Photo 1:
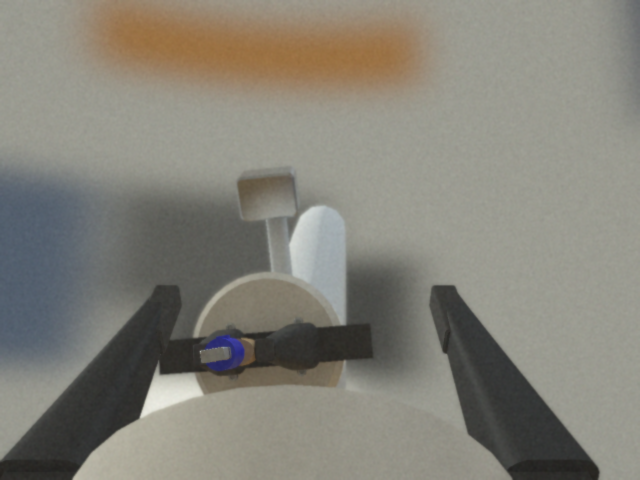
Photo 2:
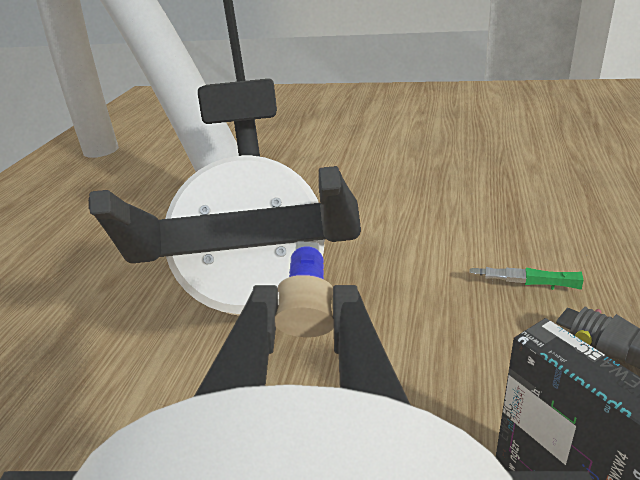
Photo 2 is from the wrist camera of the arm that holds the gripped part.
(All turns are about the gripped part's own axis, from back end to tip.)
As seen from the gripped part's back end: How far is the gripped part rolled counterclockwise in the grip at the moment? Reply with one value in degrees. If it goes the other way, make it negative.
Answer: -5
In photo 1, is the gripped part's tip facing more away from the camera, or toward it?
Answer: toward
